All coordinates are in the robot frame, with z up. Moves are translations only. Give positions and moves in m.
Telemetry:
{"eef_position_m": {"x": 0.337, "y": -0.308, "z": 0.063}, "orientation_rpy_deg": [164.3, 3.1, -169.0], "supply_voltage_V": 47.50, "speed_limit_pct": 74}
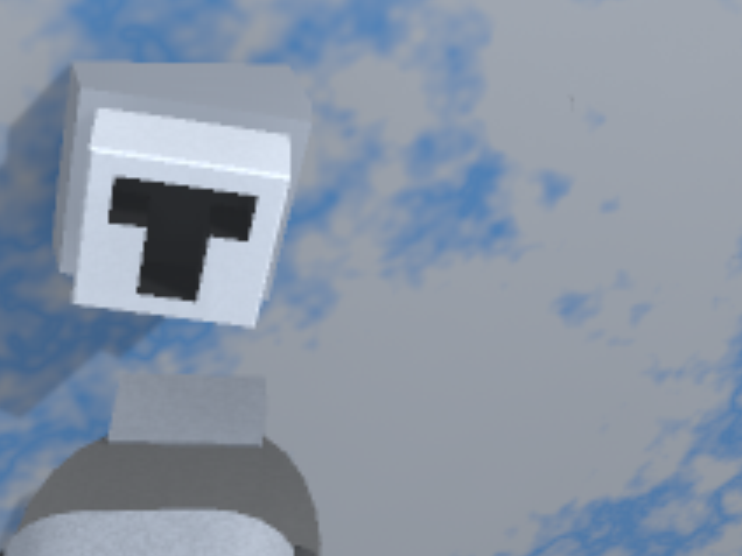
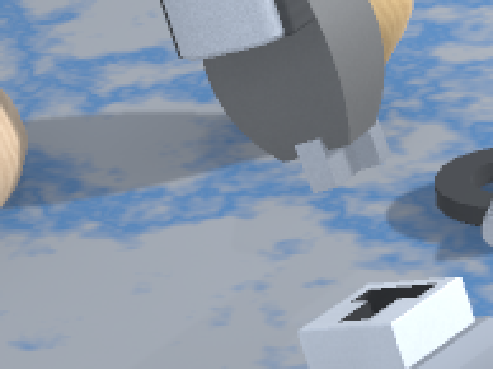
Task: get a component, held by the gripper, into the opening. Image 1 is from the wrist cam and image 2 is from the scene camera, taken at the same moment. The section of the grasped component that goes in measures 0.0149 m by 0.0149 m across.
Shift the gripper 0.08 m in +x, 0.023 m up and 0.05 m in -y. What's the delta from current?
{"x": 0.080, "y": -0.050, "z": 0.023}
